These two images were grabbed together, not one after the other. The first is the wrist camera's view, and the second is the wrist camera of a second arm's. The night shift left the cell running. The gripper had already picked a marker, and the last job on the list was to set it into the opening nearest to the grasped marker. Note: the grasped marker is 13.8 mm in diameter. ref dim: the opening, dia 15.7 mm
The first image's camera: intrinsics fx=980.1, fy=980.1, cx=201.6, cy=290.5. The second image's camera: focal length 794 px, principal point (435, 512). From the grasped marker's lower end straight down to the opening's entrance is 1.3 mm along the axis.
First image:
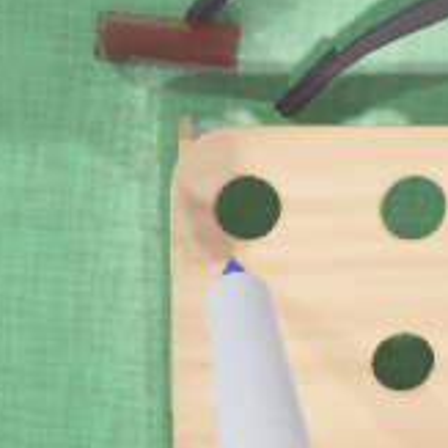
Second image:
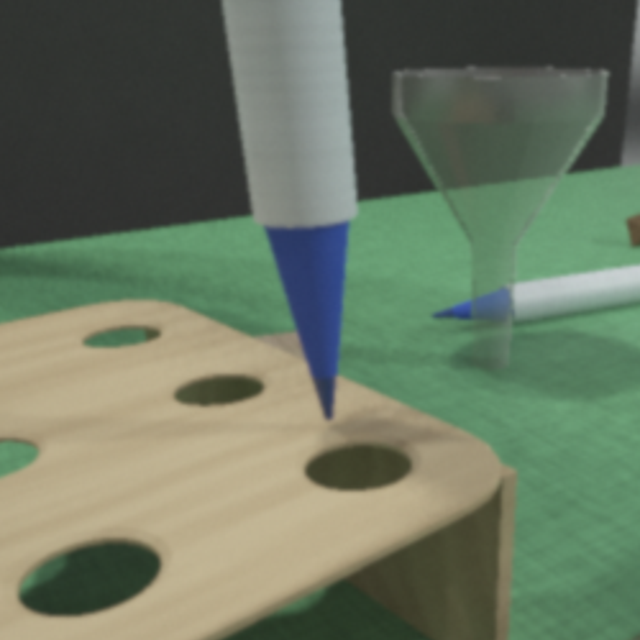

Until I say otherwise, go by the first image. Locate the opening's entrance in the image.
(248, 209)
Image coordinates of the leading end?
(231, 260)
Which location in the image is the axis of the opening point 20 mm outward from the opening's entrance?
(253, 231)
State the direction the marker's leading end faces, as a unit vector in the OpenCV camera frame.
[-0.02, -0.33, 0.94]
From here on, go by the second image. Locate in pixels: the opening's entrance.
(358, 460)
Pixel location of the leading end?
(328, 418)
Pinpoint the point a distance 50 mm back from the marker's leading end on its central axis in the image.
(286, 41)
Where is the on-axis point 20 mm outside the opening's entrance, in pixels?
(349, 323)
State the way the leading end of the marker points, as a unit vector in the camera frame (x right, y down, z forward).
[0.04, 0.86, 0.51]
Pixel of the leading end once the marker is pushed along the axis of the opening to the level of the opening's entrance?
(329, 426)
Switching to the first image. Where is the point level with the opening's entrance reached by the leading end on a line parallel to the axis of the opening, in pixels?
(231, 258)
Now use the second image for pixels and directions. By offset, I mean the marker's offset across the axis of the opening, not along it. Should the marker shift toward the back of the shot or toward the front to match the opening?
Toward the front
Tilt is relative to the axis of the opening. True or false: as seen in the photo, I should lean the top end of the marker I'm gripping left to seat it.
False
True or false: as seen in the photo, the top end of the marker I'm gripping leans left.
True
